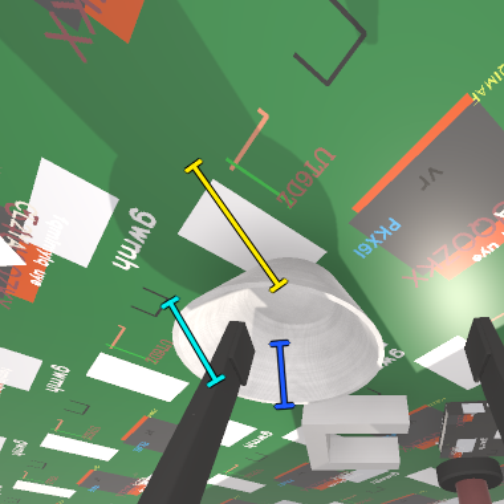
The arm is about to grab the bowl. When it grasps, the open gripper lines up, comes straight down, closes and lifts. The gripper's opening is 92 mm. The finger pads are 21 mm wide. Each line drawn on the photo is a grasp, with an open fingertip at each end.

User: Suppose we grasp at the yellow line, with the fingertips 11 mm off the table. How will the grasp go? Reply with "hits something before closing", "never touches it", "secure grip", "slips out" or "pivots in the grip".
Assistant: pivots in the grip
